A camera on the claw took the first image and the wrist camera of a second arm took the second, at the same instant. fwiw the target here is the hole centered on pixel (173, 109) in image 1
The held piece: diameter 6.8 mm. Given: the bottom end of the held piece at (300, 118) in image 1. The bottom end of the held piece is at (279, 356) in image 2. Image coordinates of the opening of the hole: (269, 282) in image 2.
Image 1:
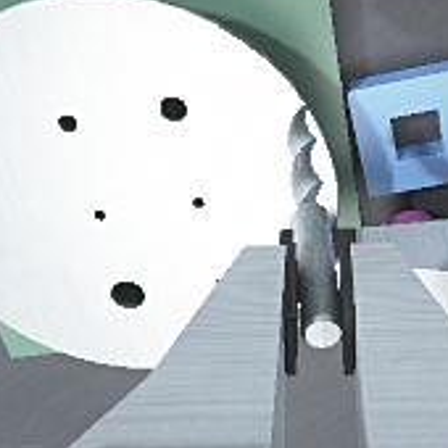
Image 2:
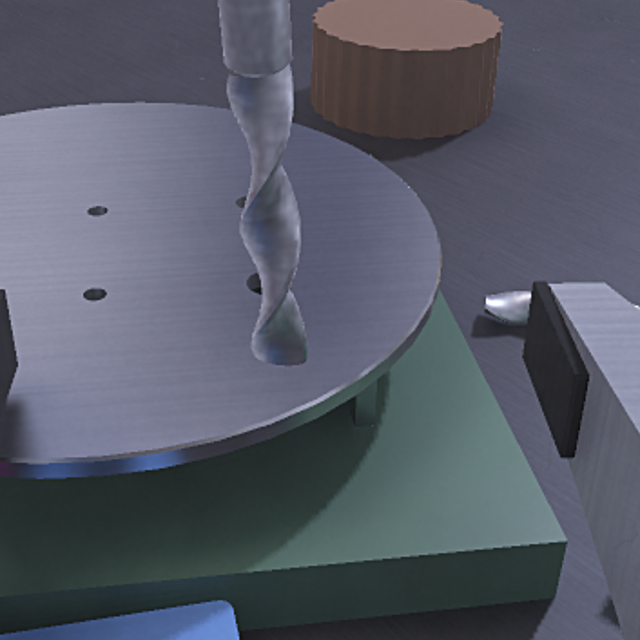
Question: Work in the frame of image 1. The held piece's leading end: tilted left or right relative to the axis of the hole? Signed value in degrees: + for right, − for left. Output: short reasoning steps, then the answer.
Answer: Leading end at (300, 118)
50 mm back along its center line: (314, 251)
If it were straight, that would be at (290, 237)
The difference has a component of 27.3 px right
At about 5.7 px/mm, that's 27.3 / 5.7 = 4.8 mm
Its tail end leans asin(4.8 / 50) = 6° that way, so its leading end points left
Answer: -6

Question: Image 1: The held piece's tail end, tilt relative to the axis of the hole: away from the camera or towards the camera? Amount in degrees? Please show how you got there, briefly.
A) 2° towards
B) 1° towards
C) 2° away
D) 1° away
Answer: Leading end at (300, 118)
50 mm back along its center line: (314, 251)
If it were straight, that would be at (290, 237)
The difference has a component of 9.3 px away from the camera
At about 4.84 px/mm, that's 9.3 / 4.84 = 1.9 mm
Its tail end leans asin(1.9 / 50) = 2° that way, so its leading end points towards the camera
Answer: C

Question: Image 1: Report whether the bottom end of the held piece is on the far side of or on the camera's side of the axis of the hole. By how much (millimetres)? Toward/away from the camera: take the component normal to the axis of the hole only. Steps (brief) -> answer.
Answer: Image 1: leading end at (300, 118), hole at (173, 109)
Image 2: leading end at (279, 356), hole at (269, 282)
Let g be the gap along the axis, d the offset away from image 1's camera, and s the offset to the right in image 1
s ≈ 29.1 mm
In image 1 it looks -10.0 mm out along the axis: 0.44 g + 0.88 d - 0.16 s = -10.0
In image 2 it looks -9.0 mm out along the axis: 0.84 g + 0.16 d - 0.51 s = -9.0
Solving: g = 9.0 mm, d = -10.6 mm
Answer: 10.6 mm to the camera's side
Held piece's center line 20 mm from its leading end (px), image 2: (269, 221)
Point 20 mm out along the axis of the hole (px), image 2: (270, 165)
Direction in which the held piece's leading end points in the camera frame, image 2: [0.06, 0.82, 0.57]
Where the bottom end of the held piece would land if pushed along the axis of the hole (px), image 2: (279, 414)
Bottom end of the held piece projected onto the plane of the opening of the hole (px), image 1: (301, 102)
